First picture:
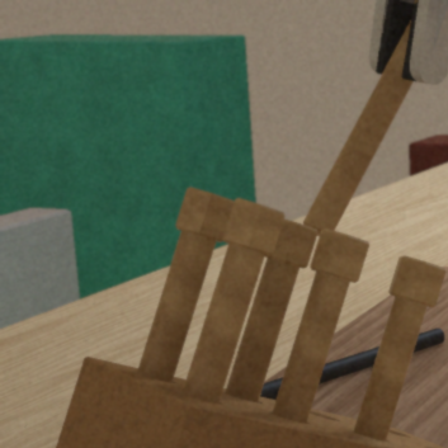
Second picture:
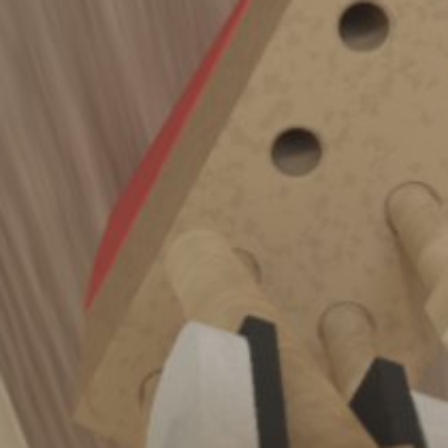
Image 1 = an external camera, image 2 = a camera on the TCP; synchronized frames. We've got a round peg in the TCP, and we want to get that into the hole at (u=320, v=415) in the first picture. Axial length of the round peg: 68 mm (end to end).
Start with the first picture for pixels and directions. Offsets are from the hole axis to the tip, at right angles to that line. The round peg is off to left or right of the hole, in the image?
Left
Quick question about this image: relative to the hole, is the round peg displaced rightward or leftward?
It's displaced leftward.
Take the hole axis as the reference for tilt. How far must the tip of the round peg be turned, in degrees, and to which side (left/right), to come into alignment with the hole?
10 degrees, right
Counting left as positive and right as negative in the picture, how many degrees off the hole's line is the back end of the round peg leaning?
-10°
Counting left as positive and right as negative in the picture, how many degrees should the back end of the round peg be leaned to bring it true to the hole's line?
10°
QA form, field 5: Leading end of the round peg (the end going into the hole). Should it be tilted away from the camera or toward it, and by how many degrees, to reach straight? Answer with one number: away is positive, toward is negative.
5°
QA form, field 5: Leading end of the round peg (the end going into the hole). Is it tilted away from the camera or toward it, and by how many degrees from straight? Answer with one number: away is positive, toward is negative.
-5°
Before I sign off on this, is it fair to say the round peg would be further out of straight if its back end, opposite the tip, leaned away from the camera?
Yes
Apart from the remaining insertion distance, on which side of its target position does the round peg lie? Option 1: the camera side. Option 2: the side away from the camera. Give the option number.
2
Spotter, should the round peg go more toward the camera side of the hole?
Yes
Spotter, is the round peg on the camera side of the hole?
No
